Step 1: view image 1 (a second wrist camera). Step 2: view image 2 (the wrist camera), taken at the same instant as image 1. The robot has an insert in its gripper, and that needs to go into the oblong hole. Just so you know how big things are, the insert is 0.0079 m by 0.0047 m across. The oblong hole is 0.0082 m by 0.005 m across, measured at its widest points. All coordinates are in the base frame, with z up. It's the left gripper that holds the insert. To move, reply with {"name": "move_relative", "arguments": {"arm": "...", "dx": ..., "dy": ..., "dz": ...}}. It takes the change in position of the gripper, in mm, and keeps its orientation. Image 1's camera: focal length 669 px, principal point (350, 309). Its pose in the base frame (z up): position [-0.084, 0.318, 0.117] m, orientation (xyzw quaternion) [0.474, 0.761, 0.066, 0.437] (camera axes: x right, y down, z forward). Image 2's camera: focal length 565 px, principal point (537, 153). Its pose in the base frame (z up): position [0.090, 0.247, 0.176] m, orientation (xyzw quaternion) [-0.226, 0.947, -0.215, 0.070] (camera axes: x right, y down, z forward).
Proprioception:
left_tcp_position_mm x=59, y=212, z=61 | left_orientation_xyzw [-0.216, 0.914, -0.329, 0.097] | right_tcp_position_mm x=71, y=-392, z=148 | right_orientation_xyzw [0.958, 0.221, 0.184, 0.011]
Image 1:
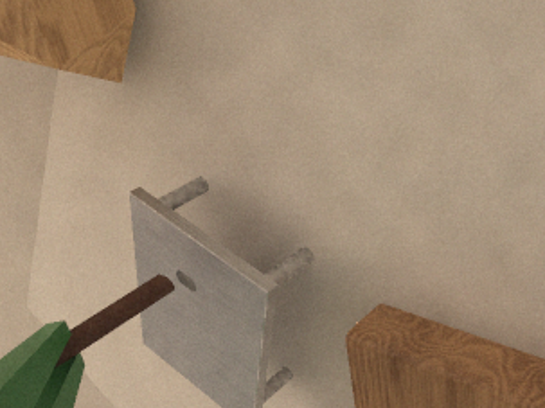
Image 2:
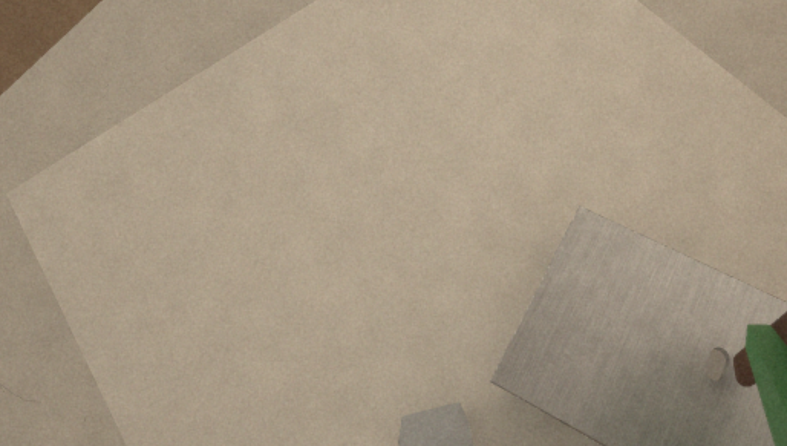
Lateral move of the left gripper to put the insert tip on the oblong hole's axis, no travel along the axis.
{"name": "move_relative", "arguments": {"arm": "left", "dx": 5, "dy": 0, "dz": 0}}
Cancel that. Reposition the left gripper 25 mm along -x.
{"name": "move_relative", "arguments": {"arm": "left", "dx": -25, "dy": 0, "dz": 0}}
